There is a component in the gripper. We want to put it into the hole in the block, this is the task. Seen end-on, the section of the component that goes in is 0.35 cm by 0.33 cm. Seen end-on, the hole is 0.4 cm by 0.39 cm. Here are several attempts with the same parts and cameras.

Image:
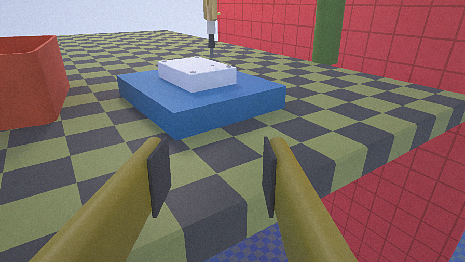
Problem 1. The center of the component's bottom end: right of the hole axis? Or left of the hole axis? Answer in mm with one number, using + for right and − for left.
-0.7
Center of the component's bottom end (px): (212, 57)
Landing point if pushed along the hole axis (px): (212, 65)

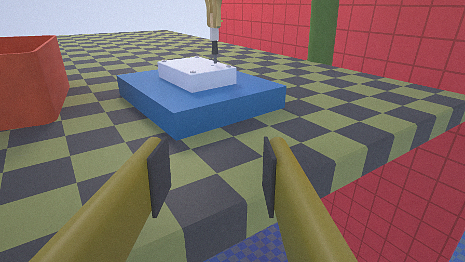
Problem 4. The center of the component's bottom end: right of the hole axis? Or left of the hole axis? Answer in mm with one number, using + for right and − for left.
2.4
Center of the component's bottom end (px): (215, 63)
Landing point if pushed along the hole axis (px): (215, 65)

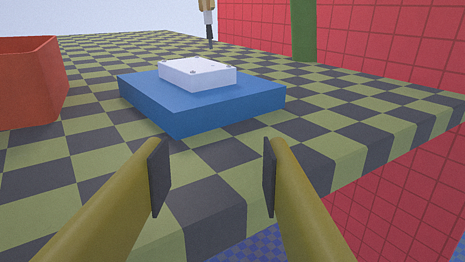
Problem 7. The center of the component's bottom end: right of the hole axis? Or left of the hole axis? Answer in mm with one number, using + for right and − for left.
-1.5
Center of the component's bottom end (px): (210, 49)
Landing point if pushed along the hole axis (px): (211, 66)

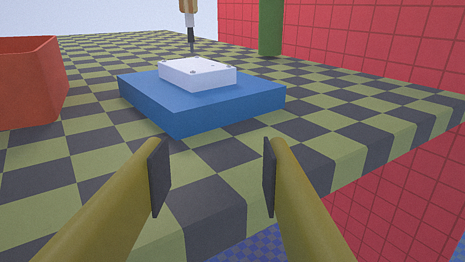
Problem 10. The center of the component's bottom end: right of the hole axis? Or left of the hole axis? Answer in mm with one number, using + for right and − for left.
-20.1
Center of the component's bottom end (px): (192, 52)
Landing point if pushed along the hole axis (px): (193, 68)

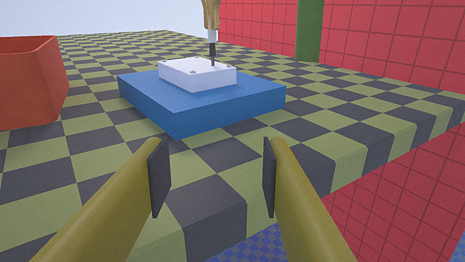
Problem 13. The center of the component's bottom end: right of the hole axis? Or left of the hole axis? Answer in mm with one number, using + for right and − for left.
0.0
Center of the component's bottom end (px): (212, 65)
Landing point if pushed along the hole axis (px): (212, 65)

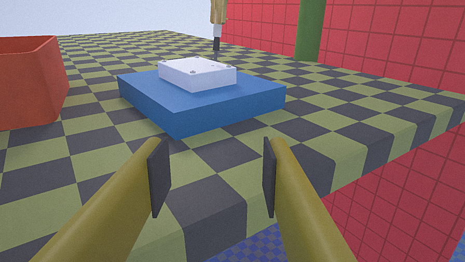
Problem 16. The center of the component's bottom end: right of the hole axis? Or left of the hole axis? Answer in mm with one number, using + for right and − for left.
2.8
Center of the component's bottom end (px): (215, 59)
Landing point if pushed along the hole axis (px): (215, 64)

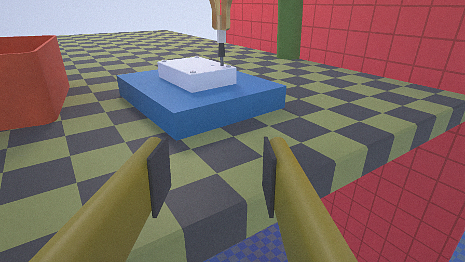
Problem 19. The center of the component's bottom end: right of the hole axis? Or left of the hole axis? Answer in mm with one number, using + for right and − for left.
9.2
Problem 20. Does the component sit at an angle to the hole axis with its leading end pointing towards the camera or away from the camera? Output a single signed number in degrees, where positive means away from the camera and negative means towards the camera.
0
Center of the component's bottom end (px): (221, 65)
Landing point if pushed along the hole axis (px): (221, 65)
